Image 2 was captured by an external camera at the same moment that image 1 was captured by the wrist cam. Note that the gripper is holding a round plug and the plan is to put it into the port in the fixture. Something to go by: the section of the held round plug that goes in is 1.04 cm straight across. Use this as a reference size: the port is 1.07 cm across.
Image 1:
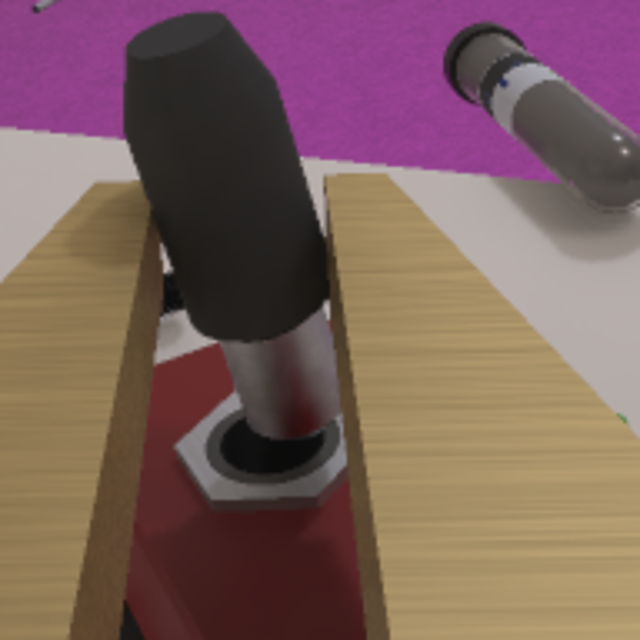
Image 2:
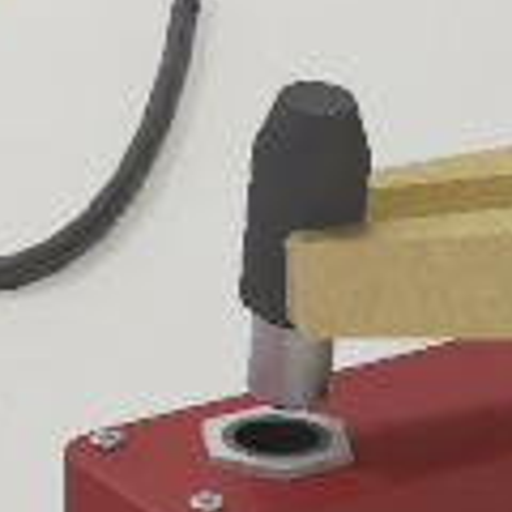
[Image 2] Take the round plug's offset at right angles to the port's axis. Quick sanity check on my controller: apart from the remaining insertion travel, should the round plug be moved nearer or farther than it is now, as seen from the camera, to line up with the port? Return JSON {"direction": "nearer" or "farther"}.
{"direction": "nearer"}
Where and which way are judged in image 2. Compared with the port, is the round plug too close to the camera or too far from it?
Too far
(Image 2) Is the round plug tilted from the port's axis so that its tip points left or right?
Left
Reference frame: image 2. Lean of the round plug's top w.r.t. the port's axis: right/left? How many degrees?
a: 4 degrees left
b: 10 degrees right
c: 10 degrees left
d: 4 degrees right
d
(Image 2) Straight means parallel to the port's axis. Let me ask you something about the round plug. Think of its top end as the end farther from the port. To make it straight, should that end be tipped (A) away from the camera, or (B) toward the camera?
A
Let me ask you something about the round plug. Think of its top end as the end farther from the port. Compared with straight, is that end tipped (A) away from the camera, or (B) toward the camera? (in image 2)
B
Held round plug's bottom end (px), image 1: (301, 414)
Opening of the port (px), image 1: (272, 440)
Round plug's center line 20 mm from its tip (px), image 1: (244, 240)
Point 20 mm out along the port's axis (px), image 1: (243, 261)
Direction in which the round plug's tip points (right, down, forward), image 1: [0.29, 0.91, 0.31]
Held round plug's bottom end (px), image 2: (287, 396)
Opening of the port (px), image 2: (276, 436)
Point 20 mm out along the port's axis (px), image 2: (279, 285)
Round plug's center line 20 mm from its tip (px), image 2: (301, 254)
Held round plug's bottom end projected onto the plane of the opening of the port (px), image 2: (286, 425)
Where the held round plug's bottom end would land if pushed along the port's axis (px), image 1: (306, 448)
